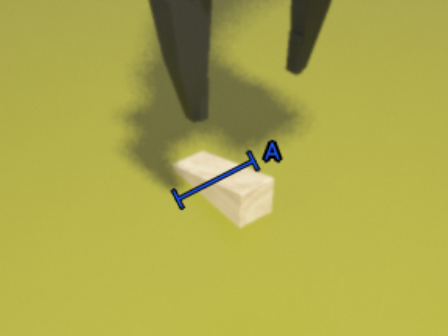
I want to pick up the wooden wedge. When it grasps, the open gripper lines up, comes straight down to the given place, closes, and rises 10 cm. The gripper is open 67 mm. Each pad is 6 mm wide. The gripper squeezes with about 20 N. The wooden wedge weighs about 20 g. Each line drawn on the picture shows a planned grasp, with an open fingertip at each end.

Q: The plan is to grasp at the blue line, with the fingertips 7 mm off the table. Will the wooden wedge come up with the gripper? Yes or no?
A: Yes
